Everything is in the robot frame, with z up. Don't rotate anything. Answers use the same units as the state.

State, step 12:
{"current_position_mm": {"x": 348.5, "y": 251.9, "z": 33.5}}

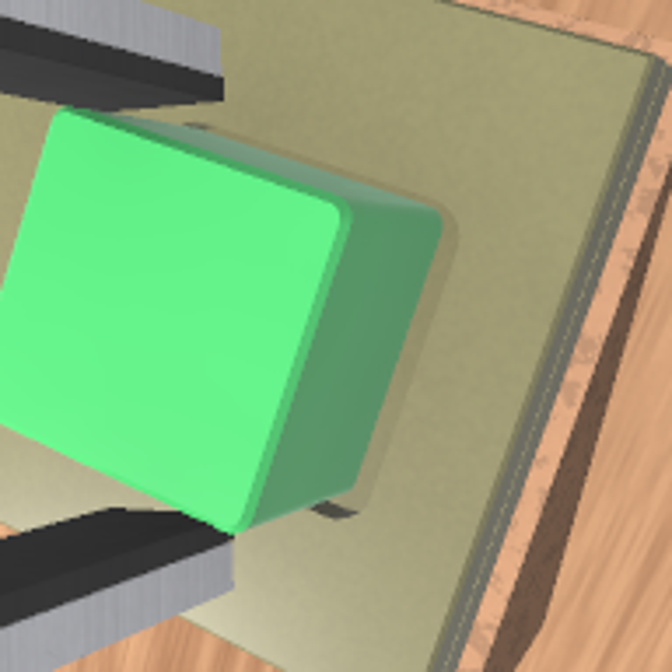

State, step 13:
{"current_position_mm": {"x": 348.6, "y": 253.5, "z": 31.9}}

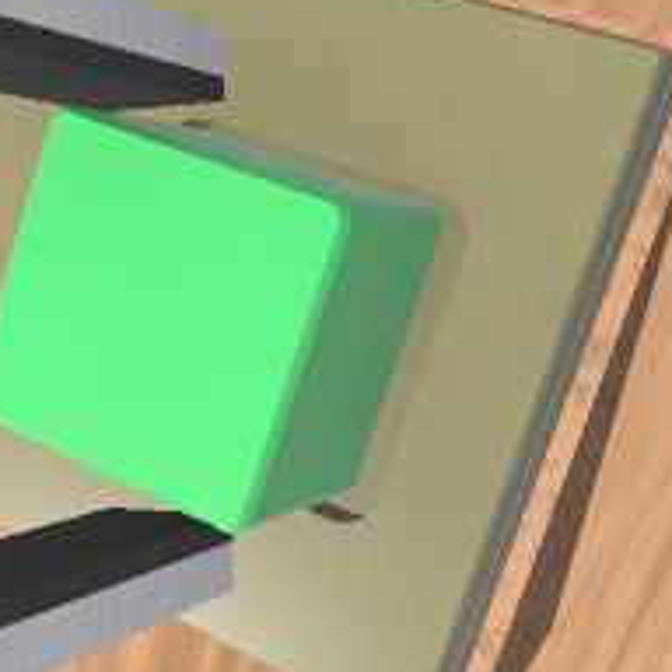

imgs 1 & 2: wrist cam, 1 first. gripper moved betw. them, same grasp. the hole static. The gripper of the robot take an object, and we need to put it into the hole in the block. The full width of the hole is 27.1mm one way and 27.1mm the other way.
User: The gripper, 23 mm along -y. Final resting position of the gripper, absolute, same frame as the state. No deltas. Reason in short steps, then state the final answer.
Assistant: Now at {"x": 348.6, "y": 253.5, "z": 31.9}
Move by {"x": 0.0, "y": -23.0, "z": 0.0}
x: 348.6 + 0.0 = 348.6
y: 253.5 - 23.0 = 230.5
z: 31.9 + 0.0 = 31.9
Answer: {"x": 348.6, "y": 230.5, "z": 31.9}
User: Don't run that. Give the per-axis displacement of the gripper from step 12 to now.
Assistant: {"x": 0.1, "y": 1.6, "z": -1.6}
